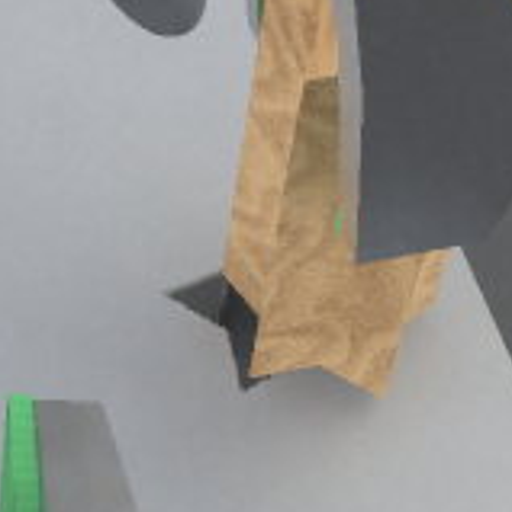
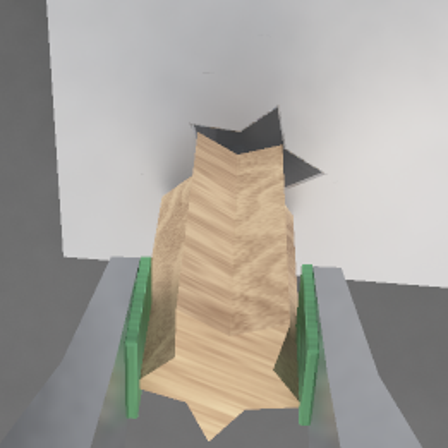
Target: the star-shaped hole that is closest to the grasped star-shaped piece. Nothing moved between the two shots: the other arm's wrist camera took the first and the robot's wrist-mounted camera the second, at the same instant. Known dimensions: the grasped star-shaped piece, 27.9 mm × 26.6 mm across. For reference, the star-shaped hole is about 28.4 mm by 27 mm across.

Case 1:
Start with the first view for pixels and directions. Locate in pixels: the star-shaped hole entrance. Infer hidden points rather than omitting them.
(279, 302)

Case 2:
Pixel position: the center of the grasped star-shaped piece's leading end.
(324, 315)

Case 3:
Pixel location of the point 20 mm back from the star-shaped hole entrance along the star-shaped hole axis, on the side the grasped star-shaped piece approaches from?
(303, 214)

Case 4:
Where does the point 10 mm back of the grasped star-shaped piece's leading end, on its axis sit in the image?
(334, 269)

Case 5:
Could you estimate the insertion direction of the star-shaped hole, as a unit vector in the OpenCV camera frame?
[-0.03, 0.58, 0.81]

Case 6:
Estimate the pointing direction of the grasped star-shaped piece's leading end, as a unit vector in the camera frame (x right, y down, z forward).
[0.00, 0.62, 0.78]

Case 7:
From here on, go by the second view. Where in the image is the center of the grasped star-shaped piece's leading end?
(231, 188)

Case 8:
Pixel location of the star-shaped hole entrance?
(250, 167)

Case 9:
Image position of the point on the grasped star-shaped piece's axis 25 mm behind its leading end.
(227, 258)

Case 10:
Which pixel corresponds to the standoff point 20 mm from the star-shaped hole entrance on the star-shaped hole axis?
(243, 221)

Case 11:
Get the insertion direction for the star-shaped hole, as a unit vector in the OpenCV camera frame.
[0.04, -0.54, 0.84]

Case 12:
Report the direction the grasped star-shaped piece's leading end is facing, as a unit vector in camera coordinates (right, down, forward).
[-0.01, -0.52, 0.85]

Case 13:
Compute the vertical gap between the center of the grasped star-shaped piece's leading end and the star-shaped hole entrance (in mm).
0.9

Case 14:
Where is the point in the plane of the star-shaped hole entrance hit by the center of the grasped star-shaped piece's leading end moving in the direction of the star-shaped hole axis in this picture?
(231, 186)

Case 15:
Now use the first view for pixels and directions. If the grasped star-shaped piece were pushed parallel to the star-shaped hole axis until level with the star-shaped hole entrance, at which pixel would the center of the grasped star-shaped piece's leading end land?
(323, 319)

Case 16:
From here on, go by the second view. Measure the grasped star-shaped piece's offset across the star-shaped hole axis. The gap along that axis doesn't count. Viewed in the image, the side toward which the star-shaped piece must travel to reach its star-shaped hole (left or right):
Right

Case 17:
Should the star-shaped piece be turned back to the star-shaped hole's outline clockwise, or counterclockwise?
counterclockwise

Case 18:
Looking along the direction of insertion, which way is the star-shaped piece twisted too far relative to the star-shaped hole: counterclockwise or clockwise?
clockwise

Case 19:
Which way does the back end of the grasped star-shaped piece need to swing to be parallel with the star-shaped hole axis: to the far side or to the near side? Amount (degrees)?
1 degree to the far side

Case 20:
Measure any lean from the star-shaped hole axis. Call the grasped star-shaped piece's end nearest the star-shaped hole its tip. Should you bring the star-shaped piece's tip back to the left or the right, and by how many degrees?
The right, 3°

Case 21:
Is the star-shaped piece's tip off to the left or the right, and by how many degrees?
The left, 3°

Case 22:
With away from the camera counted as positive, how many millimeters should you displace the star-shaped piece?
-5.1 mm
